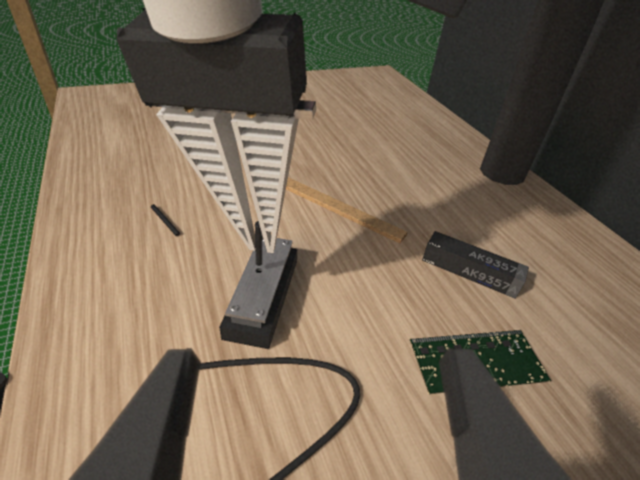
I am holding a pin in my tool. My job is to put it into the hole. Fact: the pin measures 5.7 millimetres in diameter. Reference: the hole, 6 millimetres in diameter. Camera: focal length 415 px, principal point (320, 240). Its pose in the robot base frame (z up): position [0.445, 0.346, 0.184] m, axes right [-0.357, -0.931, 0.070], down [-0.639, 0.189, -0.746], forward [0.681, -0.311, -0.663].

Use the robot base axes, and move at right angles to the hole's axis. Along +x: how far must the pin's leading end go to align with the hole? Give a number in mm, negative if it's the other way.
-0.7
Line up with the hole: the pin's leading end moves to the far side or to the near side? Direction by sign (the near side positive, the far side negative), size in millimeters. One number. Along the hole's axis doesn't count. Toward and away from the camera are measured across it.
0.8
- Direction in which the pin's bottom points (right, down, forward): [-0.12, 0.54, 0.83]
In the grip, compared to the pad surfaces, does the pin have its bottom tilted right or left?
Left
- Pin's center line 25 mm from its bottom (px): (258, 247)
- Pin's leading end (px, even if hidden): (259, 263)
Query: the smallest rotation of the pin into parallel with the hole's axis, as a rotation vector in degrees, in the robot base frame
[3, 16, 0]
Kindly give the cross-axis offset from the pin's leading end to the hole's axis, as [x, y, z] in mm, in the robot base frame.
[-0.7, 0.5, 0.0]
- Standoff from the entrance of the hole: 7.4 mm
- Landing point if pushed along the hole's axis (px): (259, 269)
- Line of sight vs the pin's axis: 29 deg
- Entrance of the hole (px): (258, 270)
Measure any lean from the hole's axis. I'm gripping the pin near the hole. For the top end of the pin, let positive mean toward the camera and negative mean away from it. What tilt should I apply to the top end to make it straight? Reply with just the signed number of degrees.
-16
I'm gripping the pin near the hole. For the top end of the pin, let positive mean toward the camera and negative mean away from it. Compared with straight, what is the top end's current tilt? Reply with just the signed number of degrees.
16
